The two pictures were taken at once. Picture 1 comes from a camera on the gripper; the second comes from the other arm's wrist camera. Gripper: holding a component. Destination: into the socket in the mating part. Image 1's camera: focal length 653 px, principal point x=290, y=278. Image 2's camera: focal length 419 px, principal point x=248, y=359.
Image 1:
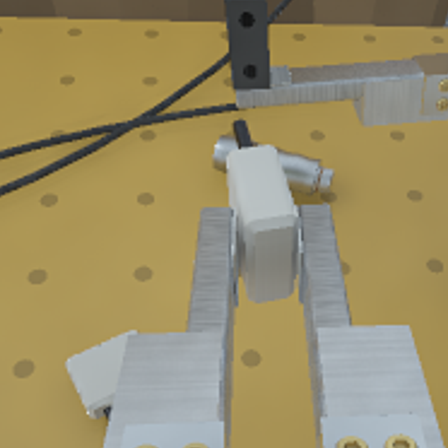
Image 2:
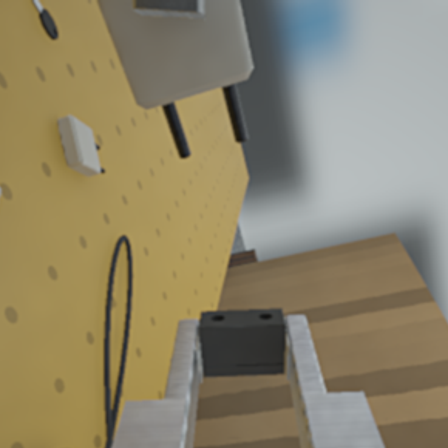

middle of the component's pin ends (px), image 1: x=240, y=148
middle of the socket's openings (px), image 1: x=248, y=46
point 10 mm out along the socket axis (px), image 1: x=248, y=57
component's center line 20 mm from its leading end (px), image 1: x=253, y=196
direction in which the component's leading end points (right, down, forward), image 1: [-0.23, -0.79, 0.56]
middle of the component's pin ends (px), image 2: x=213, y=149
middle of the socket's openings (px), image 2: x=241, y=317
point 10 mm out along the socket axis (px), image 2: x=240, y=294
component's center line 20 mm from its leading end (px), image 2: x=192, y=78
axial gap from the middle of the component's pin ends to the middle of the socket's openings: 60 mm
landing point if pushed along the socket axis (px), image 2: x=224, y=314
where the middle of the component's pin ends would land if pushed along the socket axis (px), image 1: x=241, y=65
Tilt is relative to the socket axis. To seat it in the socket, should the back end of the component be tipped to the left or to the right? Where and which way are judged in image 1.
left
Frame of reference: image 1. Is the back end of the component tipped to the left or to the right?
right
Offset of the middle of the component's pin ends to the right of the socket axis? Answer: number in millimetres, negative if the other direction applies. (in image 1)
-3
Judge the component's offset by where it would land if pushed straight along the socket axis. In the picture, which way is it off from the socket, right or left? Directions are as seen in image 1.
left
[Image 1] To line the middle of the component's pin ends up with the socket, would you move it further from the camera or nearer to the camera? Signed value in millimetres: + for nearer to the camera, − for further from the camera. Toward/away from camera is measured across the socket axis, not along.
7
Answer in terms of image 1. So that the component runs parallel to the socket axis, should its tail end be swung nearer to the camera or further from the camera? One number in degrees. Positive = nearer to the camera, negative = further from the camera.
12
